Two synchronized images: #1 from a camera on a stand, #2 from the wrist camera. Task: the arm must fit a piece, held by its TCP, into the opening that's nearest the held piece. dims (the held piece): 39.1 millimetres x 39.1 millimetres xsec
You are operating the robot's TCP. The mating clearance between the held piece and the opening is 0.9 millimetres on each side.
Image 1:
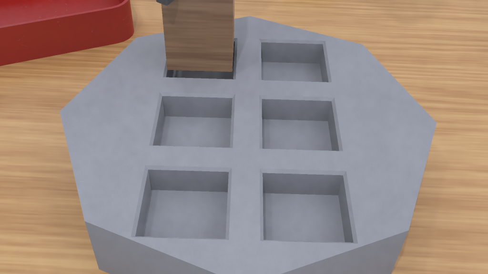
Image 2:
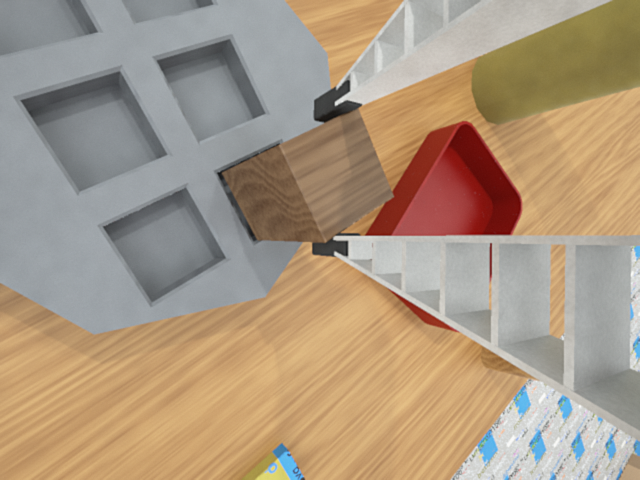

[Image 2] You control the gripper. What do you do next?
It's lined up and straight, so slide it straight in.

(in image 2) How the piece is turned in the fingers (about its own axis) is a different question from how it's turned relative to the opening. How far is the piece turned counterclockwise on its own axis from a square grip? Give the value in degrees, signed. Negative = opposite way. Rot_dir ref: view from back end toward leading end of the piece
30
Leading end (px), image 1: [202, 52]
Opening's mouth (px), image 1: [201, 56]
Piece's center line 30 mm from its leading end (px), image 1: [200, 10]
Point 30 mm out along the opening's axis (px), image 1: [200, 15]
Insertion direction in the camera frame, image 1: [-0.03, 0.71, 0.70]
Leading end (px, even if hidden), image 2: [270, 191]
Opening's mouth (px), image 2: [267, 191]
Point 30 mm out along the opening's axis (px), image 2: [292, 184]
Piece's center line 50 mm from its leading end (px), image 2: [317, 179]
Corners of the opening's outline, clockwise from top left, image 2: [217, 172], [280, 142], [311, 207], [254, 241]
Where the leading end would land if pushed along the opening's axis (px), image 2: [267, 191]
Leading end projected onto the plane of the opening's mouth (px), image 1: [202, 56]
